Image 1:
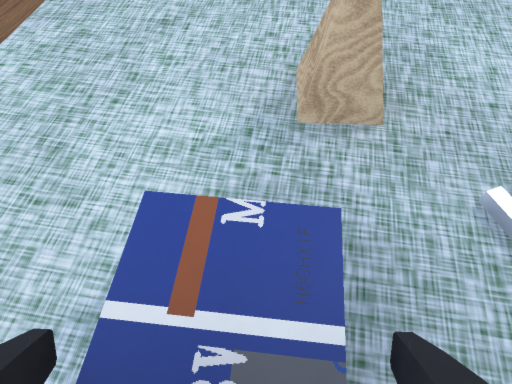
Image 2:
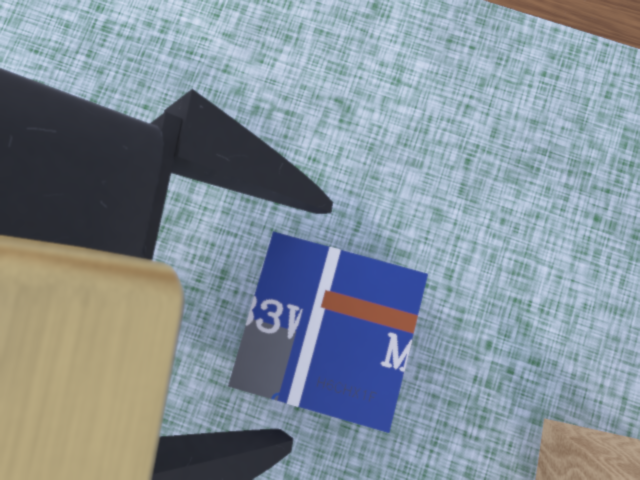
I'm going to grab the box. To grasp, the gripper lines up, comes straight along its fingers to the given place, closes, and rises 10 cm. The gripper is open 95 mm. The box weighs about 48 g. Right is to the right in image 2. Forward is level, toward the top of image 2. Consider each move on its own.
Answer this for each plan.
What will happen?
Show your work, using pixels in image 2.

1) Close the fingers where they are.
Open fingertips: [287, 433] and [324, 213]
Their height above the table: 33 mm
Way in: clear.
The fingers overlap it by 23 mm from their tips.
Width at the pads: 66 mm
Once gripped, the pads press on it head-on.
Weight: about 48 g
Center of mass: [328, 323]
The pads can hold that.
Answer: It's held firmly, and lifts cleanly.

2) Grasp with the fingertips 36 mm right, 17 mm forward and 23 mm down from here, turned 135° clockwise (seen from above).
Open fingertips: [324, 204] and [437, 360]
Their height above the table: 10 mm
Way in: clear.
The fingers overlap it by 20 mm from their tips.
They meet a corner or a slope.
That's too steep for friction to hold.
Answer: It slips out as the fingers close.
